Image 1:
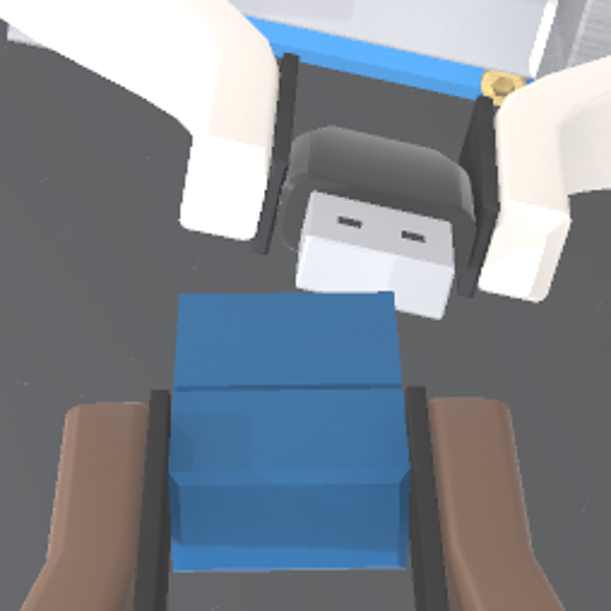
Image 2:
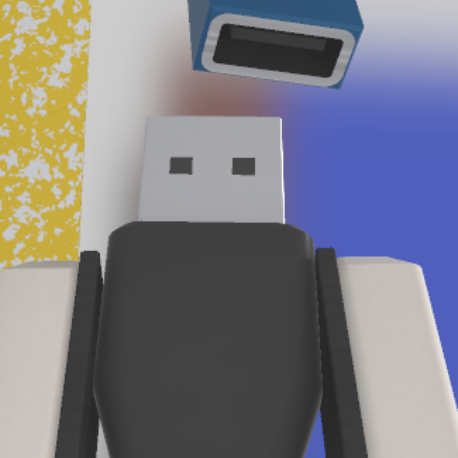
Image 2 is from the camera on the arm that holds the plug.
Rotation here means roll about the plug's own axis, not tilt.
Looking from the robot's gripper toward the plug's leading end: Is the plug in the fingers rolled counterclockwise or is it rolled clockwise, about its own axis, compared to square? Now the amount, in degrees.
0°
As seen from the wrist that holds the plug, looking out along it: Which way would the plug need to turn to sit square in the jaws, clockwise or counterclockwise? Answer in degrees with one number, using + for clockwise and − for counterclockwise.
0
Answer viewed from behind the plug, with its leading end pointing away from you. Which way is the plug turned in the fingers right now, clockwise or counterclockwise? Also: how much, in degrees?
0°
